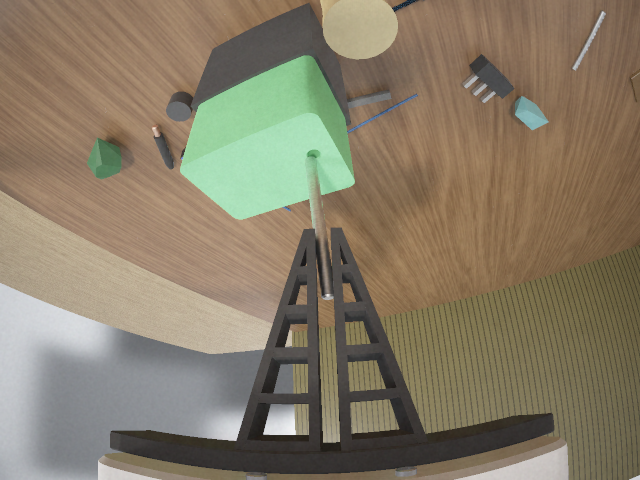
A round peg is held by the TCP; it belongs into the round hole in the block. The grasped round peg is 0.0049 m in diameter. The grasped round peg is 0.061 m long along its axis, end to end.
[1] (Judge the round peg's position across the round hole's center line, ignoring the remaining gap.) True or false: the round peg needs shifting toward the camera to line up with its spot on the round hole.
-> True
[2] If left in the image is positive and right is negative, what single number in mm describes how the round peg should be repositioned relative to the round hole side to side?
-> -1.6 mm
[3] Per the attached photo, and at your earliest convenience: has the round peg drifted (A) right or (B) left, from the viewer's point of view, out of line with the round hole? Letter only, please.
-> B
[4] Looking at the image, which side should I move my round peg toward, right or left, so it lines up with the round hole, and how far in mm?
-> Right, 1.6 mm
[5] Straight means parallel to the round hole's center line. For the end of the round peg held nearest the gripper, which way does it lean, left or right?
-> right
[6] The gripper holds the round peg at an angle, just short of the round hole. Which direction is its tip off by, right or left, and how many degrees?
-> Left, 4 degrees
